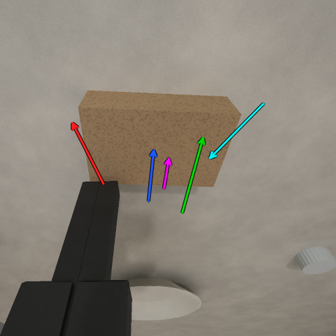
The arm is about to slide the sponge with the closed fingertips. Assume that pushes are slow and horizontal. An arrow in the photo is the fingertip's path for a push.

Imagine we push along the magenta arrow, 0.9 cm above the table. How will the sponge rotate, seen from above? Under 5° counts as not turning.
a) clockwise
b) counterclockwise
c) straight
b
